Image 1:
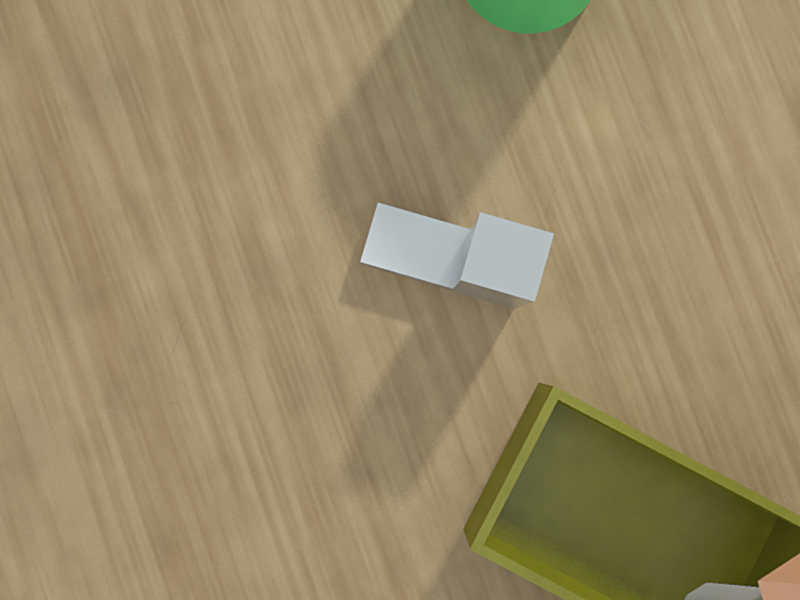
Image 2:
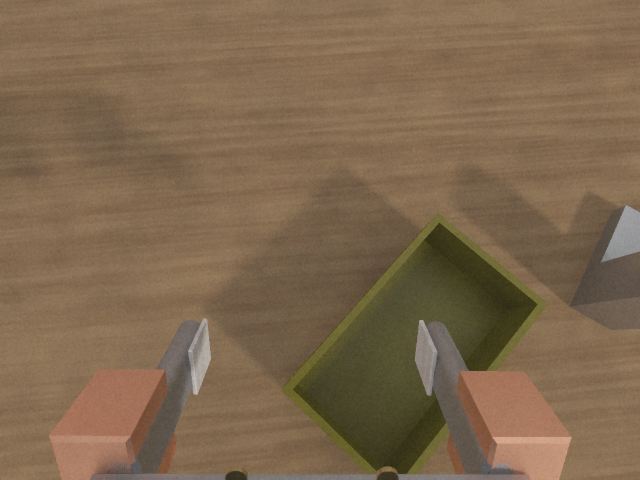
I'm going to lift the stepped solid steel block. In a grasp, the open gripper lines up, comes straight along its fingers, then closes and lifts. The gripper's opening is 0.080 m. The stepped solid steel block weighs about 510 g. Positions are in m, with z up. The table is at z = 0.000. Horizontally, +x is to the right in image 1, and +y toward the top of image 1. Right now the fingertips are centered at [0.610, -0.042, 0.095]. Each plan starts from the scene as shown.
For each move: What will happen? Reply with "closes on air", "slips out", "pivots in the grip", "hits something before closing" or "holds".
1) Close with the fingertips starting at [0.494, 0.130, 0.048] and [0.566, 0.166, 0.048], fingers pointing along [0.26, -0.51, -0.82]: slips out
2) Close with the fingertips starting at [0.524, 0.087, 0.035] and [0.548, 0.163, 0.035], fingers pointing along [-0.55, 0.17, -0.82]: holds
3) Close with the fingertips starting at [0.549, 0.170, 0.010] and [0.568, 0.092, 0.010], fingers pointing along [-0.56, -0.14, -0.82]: slips out
